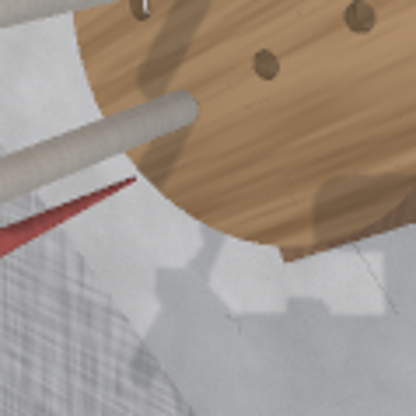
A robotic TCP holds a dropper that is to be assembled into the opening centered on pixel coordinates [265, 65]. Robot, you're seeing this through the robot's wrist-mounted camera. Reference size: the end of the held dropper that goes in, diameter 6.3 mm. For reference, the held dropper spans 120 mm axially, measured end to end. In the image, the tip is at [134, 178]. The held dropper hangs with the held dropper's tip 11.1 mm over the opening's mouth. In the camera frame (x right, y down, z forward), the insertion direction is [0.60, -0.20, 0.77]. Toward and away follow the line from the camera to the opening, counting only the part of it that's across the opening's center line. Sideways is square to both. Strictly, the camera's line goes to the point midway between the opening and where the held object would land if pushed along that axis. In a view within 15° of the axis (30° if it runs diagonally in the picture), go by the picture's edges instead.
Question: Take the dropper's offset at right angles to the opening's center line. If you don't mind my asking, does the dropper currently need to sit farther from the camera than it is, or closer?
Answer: closer
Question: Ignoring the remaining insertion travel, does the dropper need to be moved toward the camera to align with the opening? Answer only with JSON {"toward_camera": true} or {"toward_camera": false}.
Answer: {"toward_camera": true}
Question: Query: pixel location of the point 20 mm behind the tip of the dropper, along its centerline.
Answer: [72, 208]
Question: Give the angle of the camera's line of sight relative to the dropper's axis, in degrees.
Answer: 47
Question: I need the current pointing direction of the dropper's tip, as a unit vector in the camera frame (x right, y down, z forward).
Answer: [0.60, -0.21, 0.77]
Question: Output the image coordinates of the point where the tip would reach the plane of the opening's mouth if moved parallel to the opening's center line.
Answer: [165, 164]
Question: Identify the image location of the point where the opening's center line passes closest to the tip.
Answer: [235, 76]
